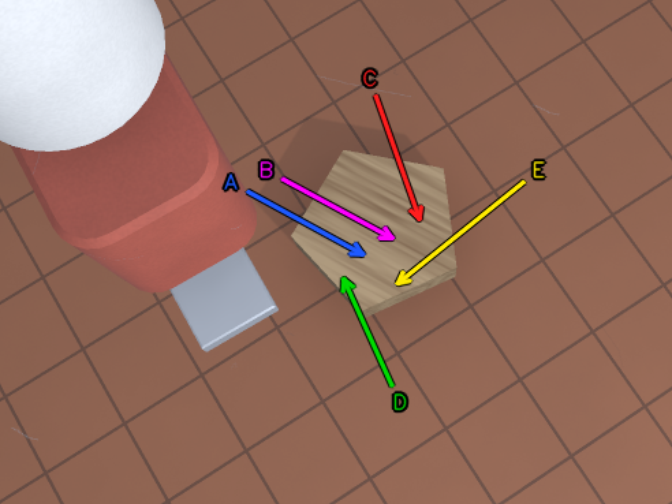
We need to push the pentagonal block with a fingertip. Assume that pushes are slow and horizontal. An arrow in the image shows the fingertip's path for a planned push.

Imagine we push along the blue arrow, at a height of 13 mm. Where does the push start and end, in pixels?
From (248, 191) to (362, 254)

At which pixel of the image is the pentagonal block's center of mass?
(379, 231)

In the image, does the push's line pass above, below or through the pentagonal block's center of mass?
Below it

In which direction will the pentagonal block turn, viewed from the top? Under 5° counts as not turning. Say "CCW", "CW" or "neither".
CCW
